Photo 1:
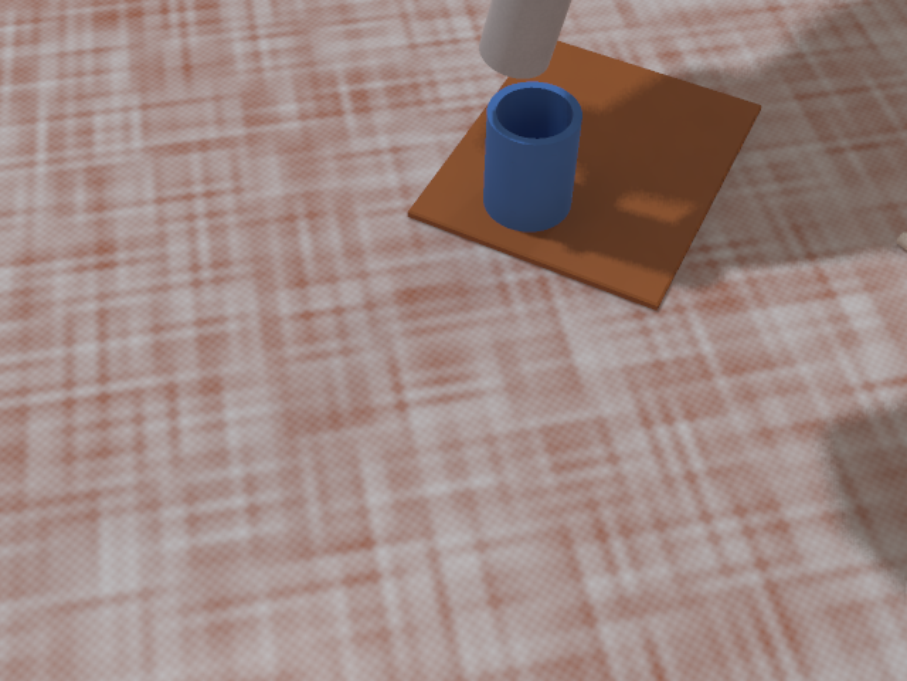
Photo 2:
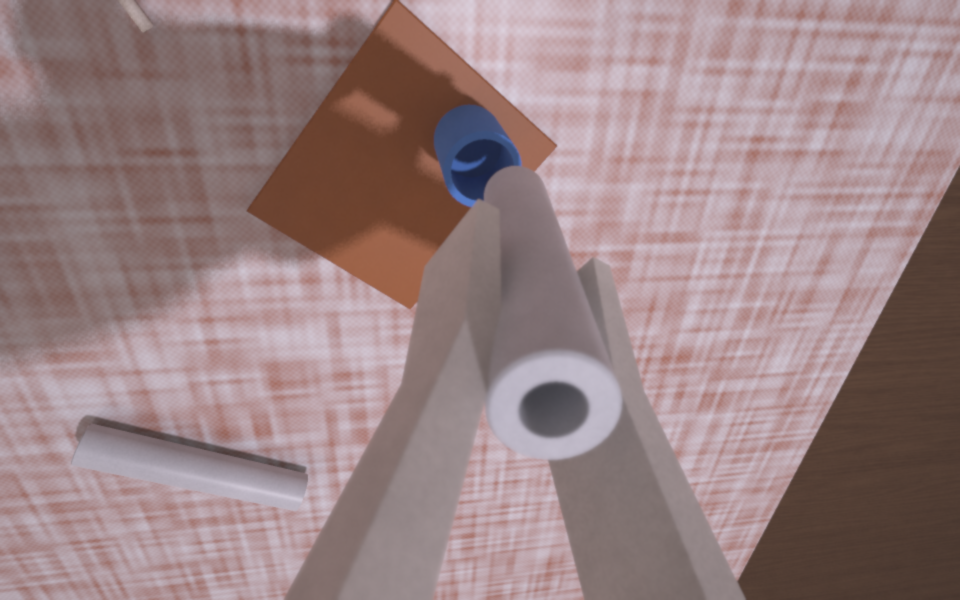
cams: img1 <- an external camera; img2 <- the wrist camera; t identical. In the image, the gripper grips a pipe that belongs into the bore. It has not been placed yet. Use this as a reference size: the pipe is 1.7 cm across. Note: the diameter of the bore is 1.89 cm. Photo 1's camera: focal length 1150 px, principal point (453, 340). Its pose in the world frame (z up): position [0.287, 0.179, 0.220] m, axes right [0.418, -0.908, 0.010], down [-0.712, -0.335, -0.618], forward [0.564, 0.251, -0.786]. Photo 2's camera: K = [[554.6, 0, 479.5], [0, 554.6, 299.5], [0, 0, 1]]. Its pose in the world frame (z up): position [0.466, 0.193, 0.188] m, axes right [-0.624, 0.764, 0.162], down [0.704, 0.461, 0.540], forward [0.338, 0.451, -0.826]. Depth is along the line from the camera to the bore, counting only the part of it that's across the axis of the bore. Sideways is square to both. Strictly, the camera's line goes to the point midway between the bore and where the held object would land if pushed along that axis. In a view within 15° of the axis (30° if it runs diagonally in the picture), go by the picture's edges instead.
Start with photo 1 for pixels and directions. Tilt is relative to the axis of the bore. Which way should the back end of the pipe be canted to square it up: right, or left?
It should be canted left.

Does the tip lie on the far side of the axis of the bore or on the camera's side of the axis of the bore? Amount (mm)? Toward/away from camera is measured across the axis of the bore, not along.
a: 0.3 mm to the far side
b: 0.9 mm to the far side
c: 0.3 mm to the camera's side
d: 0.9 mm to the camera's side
d

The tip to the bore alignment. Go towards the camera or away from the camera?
Away

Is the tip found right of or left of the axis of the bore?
Left

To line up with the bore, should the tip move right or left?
Right

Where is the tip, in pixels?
(514, 52)

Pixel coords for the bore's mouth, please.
(534, 112)

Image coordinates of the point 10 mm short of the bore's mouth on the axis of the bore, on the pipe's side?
(537, 80)

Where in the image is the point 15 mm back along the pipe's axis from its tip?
(530, 1)

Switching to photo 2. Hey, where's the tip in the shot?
(515, 197)

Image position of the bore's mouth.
(482, 171)

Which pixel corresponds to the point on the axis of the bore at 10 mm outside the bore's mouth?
(488, 183)

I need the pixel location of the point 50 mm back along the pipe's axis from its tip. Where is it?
(529, 273)

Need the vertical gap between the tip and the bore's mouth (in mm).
18.1 mm

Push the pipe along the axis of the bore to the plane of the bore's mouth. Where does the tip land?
(502, 173)

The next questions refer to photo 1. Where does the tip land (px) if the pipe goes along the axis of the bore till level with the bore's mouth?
(510, 113)

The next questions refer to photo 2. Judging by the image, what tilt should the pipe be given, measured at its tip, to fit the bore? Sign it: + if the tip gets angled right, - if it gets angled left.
-6°

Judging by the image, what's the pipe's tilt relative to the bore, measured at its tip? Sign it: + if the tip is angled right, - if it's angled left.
6°

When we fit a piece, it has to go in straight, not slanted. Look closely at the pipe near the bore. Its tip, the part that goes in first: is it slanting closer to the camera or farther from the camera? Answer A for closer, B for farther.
B

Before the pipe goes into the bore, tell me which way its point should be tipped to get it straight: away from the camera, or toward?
Toward
